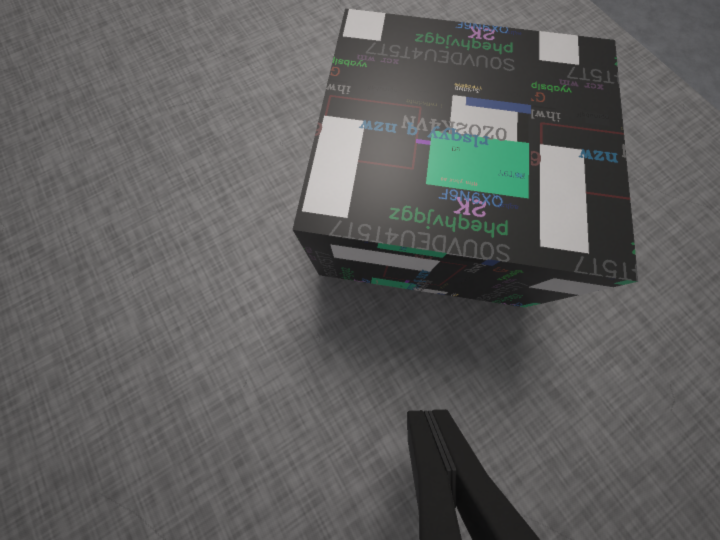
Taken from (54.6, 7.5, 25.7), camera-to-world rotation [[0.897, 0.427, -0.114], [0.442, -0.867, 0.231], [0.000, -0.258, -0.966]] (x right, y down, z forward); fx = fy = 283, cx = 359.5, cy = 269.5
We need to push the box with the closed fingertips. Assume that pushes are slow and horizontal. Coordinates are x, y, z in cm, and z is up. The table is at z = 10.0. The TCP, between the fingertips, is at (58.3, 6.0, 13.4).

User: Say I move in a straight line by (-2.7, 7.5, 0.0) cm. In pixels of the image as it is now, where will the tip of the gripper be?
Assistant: (435, 237)

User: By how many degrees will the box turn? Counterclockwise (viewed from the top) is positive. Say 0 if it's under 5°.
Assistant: 0
